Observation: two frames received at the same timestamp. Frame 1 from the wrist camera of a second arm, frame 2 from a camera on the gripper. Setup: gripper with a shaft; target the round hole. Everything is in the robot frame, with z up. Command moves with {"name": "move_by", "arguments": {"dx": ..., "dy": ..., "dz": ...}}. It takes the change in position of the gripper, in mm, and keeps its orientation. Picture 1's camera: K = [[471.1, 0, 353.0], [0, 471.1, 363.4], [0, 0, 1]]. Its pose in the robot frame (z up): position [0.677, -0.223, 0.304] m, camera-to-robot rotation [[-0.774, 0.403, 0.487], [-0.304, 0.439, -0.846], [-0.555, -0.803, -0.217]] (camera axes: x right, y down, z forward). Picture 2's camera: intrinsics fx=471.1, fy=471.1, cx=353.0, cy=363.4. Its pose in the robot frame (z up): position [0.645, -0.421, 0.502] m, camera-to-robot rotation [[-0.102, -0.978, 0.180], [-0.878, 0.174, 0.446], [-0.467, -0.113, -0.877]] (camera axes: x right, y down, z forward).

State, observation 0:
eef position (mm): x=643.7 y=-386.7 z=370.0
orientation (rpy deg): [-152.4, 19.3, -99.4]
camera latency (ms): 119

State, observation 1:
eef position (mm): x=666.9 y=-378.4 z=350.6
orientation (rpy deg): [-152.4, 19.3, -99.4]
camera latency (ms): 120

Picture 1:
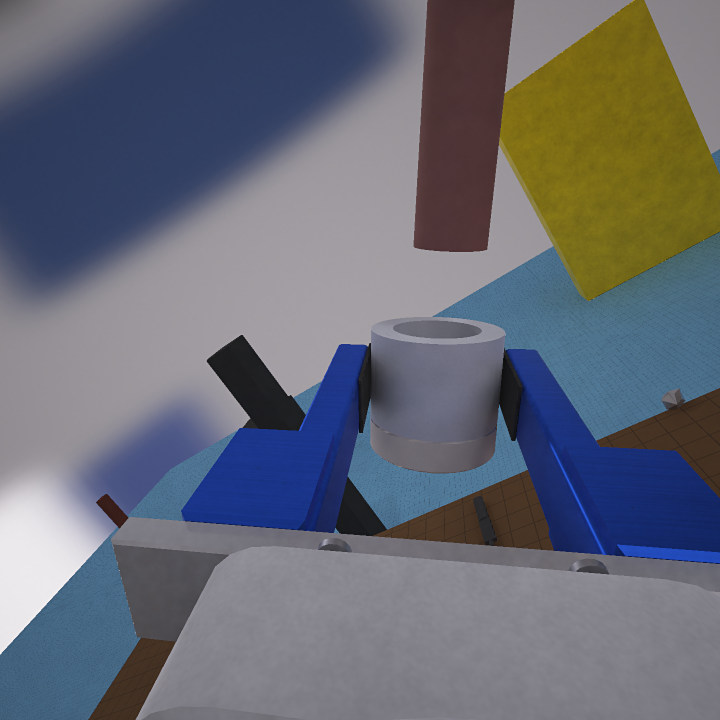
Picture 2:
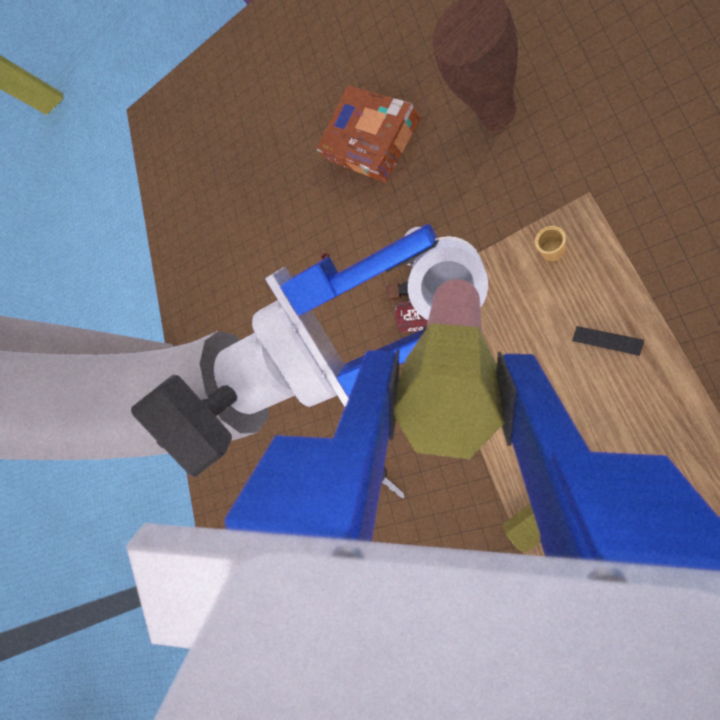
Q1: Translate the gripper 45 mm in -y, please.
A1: {"name": "move_by", "arguments": {"dx": 0.0, "dy": -45.0, "dz": 0.0}}
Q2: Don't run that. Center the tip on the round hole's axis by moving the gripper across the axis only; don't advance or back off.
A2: {"name": "move_by", "arguments": {"dx": 1.6, "dy": 3.3, "dz": 1.8}}
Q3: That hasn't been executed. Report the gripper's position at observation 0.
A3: x=643.7 y=-386.7 z=370.0
